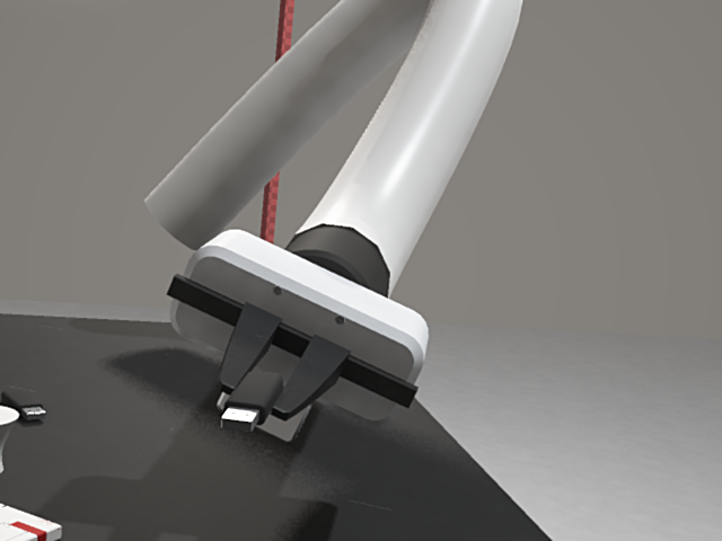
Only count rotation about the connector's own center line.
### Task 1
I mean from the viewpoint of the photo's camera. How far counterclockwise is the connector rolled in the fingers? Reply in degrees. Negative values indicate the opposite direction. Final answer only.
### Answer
19
